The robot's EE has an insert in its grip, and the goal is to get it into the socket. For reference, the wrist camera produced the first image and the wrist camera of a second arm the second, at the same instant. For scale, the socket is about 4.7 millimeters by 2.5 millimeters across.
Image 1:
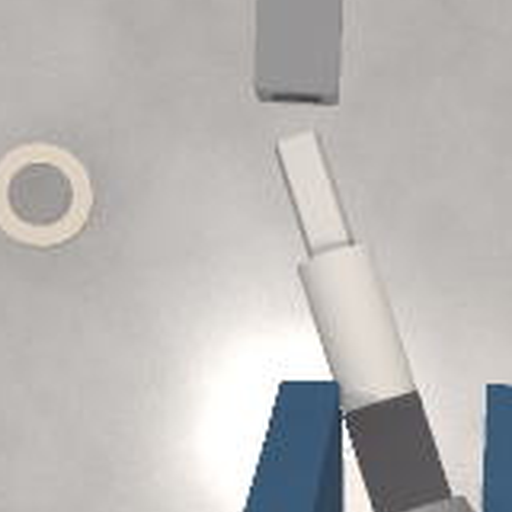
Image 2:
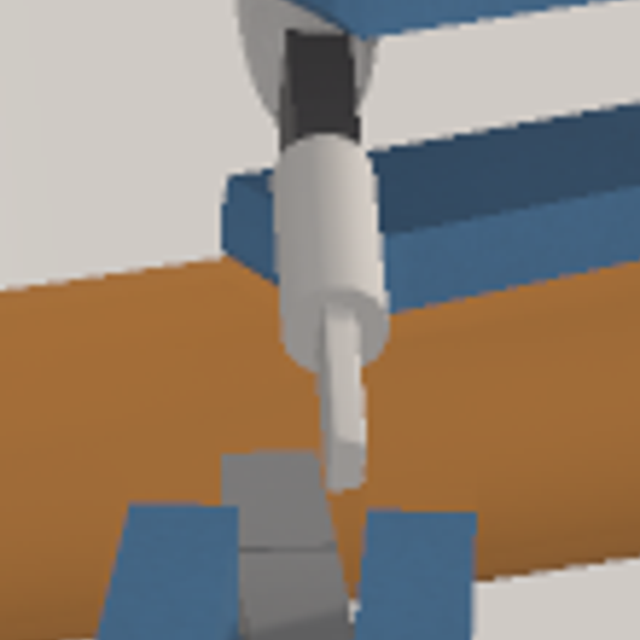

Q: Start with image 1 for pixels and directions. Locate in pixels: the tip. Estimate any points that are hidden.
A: x=295, y=138

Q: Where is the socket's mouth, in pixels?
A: x=296, y=98

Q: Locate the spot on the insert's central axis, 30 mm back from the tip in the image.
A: x=403, y=472

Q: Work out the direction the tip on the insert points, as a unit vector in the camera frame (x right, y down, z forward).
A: [-0.31, -0.95, 0.03]

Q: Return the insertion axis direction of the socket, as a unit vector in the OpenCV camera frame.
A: [0.04, -1.00, 0.02]

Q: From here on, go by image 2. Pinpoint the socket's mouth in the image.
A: x=267, y=511

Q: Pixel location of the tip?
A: x=347, y=466

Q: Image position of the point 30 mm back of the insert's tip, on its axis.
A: x=316, y=112

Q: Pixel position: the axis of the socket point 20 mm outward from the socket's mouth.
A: x=241, y=364

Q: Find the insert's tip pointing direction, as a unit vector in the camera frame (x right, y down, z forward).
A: [0.08, 0.76, -0.64]

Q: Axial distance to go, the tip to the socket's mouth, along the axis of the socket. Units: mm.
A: 4.7 mm

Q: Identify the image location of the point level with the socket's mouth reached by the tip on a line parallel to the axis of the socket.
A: x=355, y=502

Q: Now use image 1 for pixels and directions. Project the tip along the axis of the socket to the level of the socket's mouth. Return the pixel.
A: x=297, y=84

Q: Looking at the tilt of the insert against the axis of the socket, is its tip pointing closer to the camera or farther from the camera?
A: Farther

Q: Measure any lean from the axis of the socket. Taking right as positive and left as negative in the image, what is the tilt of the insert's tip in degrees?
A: -19.9°

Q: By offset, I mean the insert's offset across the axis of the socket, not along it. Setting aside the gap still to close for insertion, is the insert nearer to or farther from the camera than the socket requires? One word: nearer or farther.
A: nearer

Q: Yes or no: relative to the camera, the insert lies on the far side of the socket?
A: No
